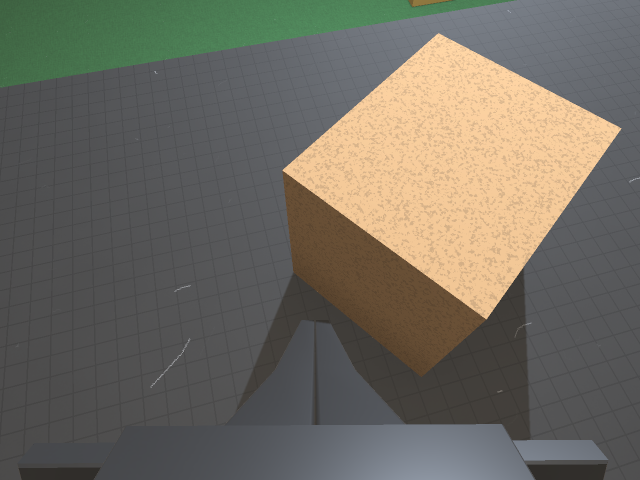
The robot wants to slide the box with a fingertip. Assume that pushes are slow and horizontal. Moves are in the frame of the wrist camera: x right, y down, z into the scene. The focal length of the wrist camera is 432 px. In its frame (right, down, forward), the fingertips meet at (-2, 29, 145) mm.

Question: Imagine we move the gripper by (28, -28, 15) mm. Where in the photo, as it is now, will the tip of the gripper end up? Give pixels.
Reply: (390, 243)

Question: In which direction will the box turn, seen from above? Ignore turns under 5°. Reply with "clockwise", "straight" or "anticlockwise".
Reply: straight
